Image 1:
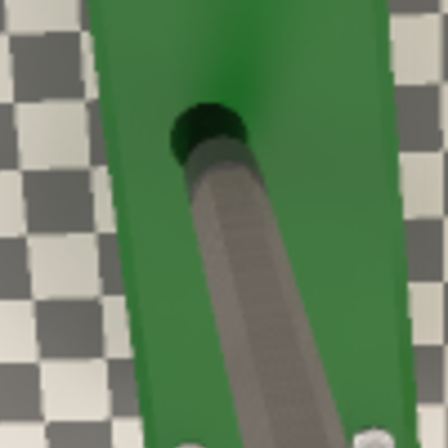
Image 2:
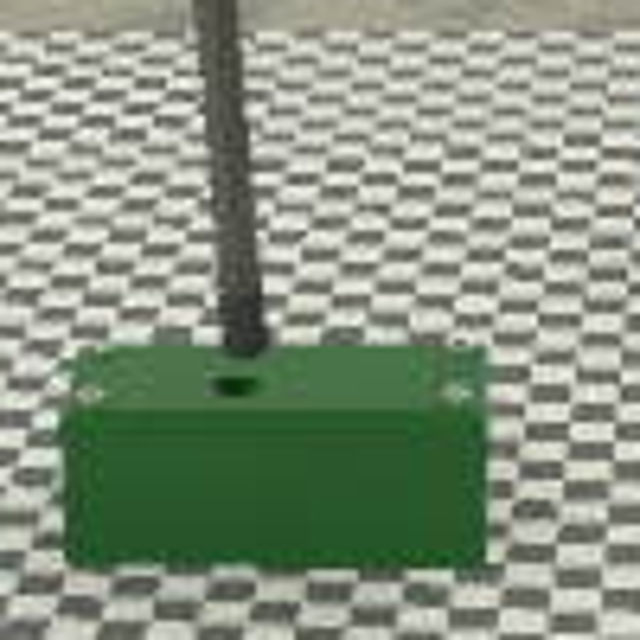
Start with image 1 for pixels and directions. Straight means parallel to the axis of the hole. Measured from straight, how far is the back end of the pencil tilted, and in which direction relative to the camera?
5°, toward the camera

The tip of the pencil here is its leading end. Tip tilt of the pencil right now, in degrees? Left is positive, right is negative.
+5°

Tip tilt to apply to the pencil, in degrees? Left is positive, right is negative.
-5°

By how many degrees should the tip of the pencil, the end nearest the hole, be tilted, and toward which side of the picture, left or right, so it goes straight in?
5° to the right

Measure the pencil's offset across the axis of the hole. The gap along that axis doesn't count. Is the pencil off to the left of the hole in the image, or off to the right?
It's off to the right.

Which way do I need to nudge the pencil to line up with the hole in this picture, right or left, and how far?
Left, 1.4 mm

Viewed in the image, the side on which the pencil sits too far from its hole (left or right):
Right

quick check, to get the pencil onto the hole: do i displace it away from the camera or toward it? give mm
toward the camera, 1.4 mm

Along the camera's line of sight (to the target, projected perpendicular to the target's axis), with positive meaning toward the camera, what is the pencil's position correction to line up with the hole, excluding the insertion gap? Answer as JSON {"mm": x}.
{"mm": 1.4}

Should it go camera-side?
Yes.
